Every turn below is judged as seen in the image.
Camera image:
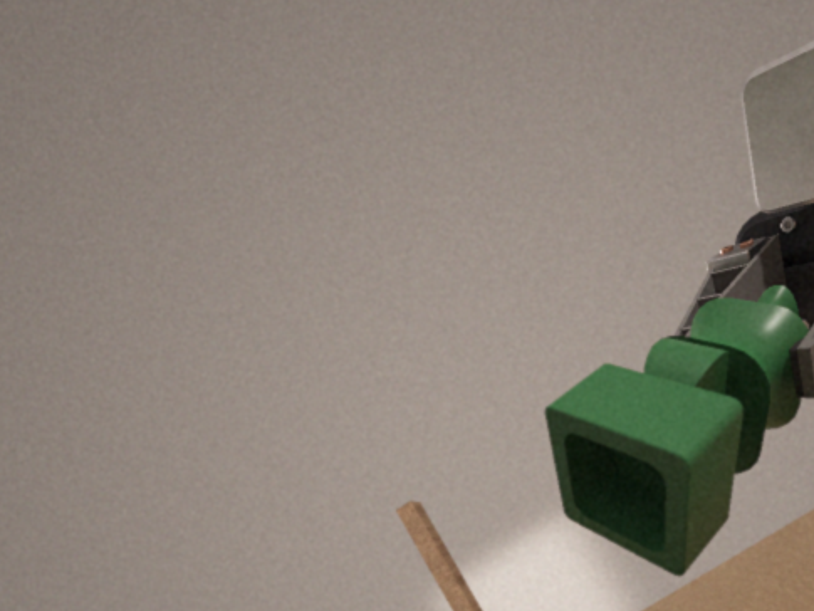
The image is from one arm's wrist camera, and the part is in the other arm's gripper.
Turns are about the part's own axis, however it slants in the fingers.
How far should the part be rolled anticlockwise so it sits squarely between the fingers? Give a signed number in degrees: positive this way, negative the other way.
19
